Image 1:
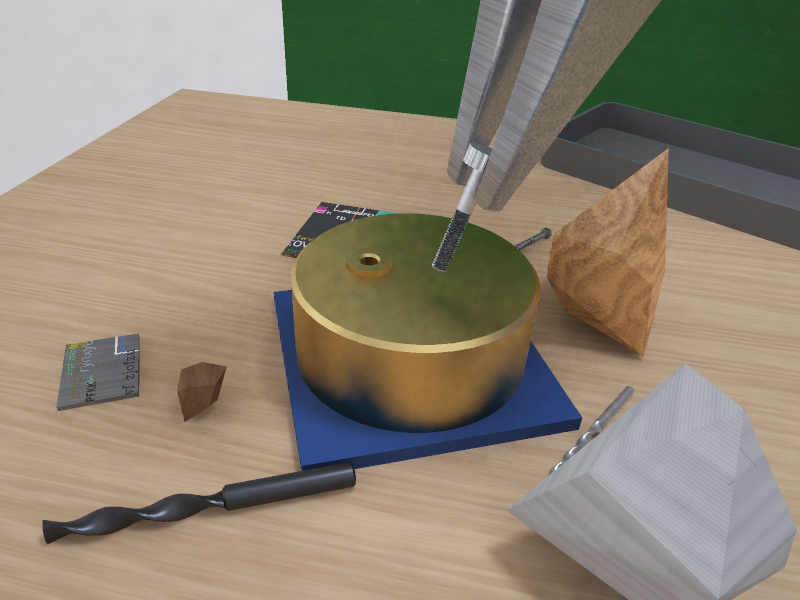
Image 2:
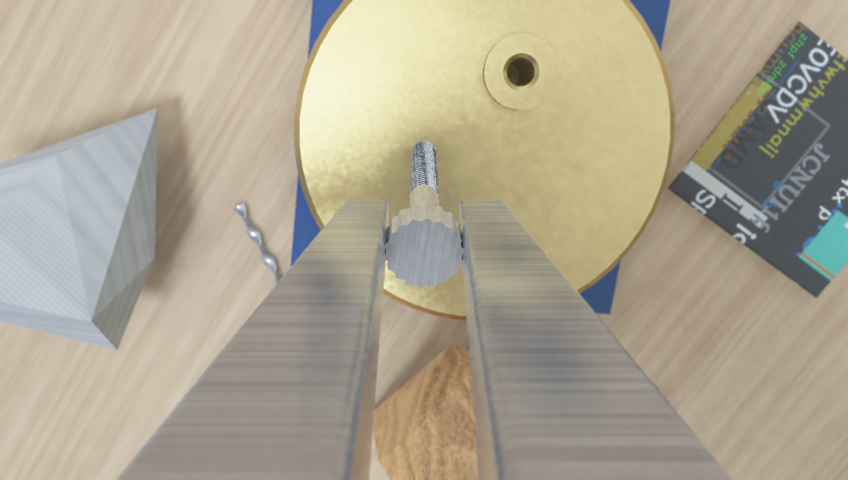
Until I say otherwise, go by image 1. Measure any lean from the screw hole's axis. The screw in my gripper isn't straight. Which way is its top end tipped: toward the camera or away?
Away from the camera.
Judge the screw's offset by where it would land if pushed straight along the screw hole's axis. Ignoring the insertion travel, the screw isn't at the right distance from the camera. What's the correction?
Move it farther from the camera.
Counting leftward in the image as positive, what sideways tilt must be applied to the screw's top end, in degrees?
18°
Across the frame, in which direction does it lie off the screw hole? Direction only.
right
